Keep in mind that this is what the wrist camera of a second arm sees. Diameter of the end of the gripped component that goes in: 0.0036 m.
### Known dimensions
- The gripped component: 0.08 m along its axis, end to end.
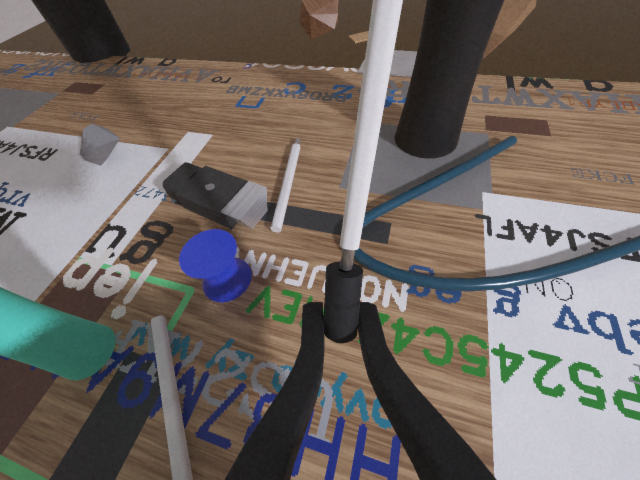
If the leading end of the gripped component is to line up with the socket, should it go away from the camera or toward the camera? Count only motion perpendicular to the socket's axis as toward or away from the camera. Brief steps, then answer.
Leading end at (345, 267), socket at (344, 269)
Gap along the axis ≈ 1.9 mm
Pushed straight in, it lands at (345, 273)
Its miss has a component of 3.8 px toward the camera
Scale that way ≈ 1.52 px/mm
Offset = 3.8 / 1.52 = 2.5 mm
Answer: away

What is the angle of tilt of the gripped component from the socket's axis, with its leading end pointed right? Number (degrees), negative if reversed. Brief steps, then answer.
Leading end at (345, 267)
50 mm back along its center line: (377, 62)
If it were straight, that would be at (360, 67)
The difference has a component of 16.0 px right
At about 4.79 px/mm, that's 16.0 / 4.79 = 3.3 mm
Its rear end leans asin(3.3 / 50) = 4° that way, so its leading end points left
Answer: -4

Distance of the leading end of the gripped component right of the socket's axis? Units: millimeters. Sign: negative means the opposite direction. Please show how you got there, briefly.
Leading end at (345, 267), socket at (344, 269)
Gap along the axis ≈ 1.9 mm
Pushed straight in, it lands at (345, 273)
Its miss has a component of 1.3 px right
Scale that way ≈ 3.43 px/mm
Offset = 1.3 / 3.43 = 0.4 mm
Answer: 0.4

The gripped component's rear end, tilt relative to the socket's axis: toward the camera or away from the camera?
toward

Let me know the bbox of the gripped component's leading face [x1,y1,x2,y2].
[339, 263, 352, 271]

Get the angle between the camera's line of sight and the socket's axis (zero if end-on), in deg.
64°

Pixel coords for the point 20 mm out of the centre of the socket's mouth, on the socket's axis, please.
(349, 203)

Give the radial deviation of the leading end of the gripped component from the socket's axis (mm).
2.5 mm
